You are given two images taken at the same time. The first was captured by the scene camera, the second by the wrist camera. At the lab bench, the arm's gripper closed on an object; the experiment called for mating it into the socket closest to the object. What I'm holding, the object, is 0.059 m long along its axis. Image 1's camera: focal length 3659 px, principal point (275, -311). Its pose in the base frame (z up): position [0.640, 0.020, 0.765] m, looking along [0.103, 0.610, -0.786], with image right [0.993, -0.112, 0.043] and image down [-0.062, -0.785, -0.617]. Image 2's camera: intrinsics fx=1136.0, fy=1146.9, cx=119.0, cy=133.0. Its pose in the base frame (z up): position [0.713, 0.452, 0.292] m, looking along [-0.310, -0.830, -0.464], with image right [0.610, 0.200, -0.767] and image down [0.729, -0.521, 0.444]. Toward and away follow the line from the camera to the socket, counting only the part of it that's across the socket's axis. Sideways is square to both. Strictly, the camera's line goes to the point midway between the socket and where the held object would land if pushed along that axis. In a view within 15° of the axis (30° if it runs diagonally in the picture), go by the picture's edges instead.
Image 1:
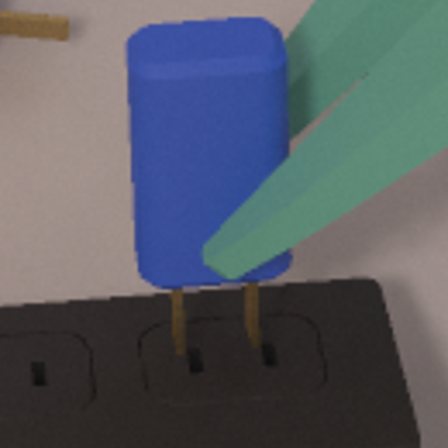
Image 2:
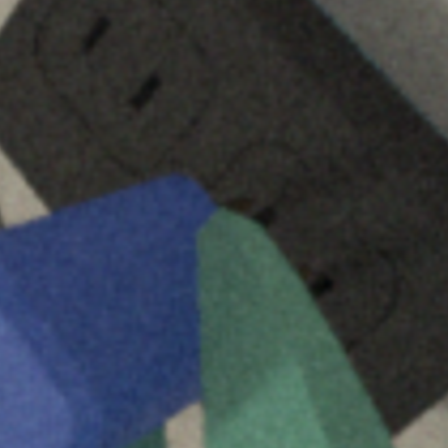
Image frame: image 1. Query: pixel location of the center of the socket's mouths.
(232, 358)
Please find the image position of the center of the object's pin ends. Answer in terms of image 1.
(216, 342)
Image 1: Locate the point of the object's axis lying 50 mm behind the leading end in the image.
(207, 86)
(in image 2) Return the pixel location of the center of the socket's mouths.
(285, 258)
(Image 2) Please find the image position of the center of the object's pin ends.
(266, 246)
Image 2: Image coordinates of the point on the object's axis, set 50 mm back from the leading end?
(42, 348)
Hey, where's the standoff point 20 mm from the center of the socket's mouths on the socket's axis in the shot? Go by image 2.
(214, 294)
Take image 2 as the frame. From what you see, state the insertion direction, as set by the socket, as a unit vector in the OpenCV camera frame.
[0.58, -0.15, 0.80]
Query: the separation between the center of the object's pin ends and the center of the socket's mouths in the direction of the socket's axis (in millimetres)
3.0 mm
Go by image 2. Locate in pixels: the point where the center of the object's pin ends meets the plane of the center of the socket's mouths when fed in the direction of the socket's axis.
(276, 241)
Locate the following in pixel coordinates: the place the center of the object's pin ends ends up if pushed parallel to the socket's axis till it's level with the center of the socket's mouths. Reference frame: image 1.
(216, 357)
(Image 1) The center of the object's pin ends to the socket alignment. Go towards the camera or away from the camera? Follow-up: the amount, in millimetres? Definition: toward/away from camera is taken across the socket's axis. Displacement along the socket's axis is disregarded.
Towards, 0.4 mm
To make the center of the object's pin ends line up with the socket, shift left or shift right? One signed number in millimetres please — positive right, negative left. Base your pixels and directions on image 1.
+2.7
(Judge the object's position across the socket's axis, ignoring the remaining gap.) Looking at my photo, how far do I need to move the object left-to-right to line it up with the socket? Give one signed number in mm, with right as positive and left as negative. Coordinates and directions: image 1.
+2.7 mm
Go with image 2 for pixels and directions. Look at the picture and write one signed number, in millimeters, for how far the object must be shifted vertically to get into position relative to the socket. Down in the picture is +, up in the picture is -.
+2.7 mm
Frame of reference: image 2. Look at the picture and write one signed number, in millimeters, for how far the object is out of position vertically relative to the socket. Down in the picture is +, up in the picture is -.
-2.7 mm
